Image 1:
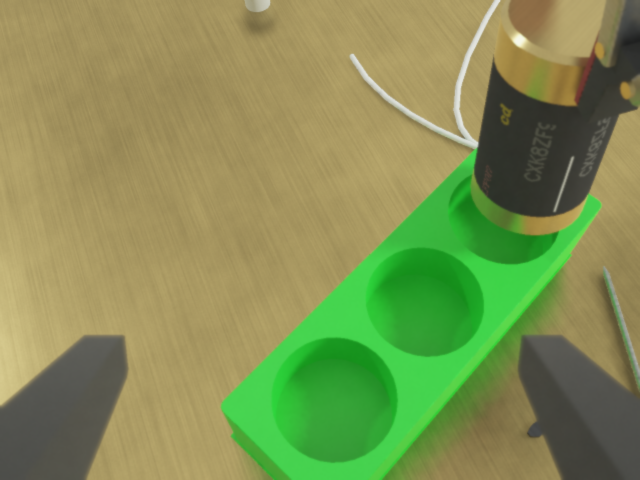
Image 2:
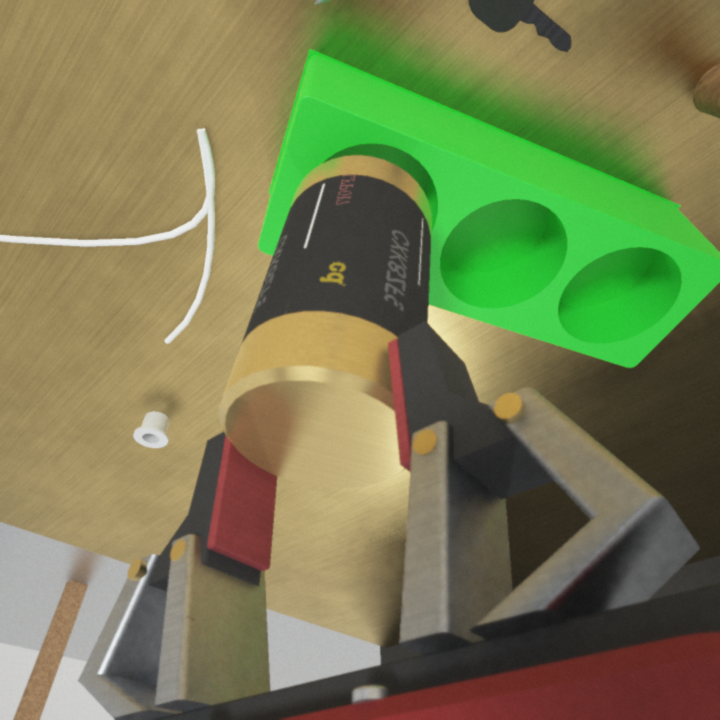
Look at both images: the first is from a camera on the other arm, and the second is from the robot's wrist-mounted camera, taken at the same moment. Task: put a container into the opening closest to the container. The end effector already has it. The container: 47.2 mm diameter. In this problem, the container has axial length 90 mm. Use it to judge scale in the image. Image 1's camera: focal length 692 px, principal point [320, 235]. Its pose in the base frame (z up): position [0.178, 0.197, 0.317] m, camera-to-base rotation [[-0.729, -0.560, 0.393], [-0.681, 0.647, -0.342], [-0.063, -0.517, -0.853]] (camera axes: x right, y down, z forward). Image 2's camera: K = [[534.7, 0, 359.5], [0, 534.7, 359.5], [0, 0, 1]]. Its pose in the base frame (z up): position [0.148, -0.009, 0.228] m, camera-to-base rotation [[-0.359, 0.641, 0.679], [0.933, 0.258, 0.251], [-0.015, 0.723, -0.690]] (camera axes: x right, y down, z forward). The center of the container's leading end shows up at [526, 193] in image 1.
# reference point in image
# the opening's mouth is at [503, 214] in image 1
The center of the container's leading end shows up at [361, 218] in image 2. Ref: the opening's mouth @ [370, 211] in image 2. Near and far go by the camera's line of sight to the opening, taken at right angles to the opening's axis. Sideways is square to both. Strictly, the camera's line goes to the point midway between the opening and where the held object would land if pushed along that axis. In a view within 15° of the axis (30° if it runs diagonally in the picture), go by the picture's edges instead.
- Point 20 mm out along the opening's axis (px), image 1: [514, 190]
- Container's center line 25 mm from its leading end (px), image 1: [537, 153]
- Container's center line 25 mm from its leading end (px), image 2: [352, 264]
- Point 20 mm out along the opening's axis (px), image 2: [372, 239]
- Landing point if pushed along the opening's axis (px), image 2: [361, 197]
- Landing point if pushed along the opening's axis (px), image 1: [517, 212]

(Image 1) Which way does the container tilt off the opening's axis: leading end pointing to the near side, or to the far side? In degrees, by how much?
6.4° to the near side

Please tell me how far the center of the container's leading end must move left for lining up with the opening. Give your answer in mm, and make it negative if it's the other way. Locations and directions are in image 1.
5

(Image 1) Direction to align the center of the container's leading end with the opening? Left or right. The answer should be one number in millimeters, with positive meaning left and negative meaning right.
5

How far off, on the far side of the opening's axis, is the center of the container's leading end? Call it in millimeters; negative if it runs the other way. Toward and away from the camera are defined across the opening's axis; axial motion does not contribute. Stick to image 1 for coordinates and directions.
4

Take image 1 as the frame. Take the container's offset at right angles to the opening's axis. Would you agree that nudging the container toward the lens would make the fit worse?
No

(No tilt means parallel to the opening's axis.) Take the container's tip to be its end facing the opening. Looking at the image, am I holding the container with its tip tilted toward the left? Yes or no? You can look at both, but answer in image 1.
No

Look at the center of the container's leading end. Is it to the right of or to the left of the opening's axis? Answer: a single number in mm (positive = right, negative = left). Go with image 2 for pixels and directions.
-3

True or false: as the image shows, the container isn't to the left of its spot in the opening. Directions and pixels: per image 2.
False
